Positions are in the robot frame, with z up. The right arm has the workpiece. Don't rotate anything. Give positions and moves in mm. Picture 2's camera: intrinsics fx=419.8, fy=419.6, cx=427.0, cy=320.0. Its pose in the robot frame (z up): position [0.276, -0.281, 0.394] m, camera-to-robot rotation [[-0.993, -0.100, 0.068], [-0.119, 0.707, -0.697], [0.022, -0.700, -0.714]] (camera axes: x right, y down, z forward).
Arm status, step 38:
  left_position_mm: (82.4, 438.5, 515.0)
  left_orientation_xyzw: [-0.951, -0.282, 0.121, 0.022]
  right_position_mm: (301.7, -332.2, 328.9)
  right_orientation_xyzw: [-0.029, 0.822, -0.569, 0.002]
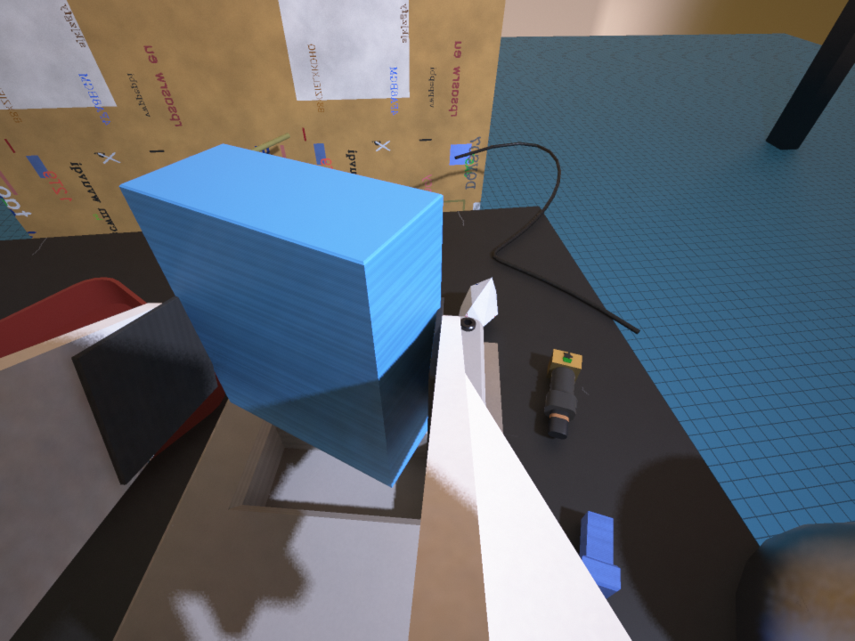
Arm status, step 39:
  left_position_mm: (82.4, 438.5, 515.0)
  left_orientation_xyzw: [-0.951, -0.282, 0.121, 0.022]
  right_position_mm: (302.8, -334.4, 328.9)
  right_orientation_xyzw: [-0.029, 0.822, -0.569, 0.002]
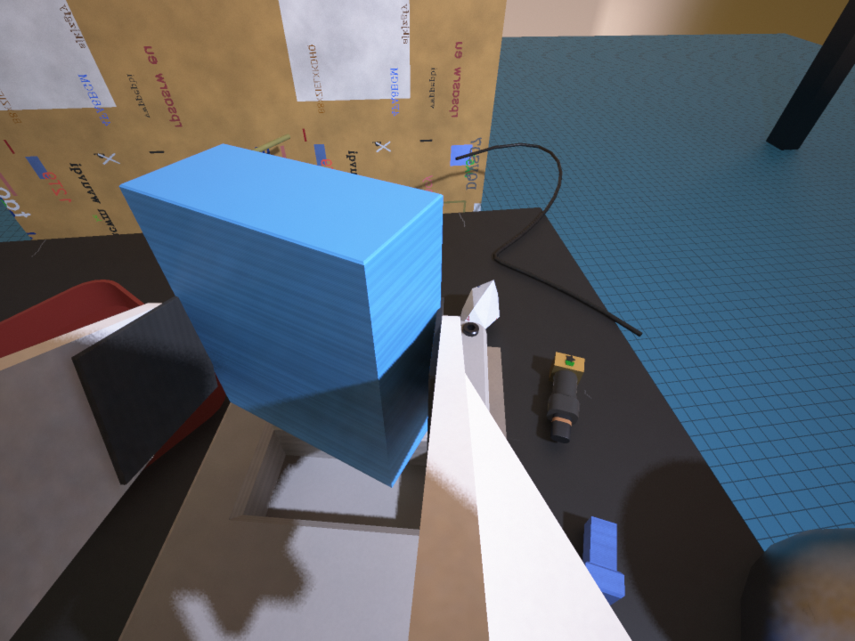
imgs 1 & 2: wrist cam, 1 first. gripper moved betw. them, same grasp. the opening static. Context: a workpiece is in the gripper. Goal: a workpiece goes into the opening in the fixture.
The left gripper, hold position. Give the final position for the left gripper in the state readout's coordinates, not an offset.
(82.4, 438.5, 515.0)
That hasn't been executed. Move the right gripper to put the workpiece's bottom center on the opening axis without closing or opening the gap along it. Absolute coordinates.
(299.3, -327.8, 328.9)
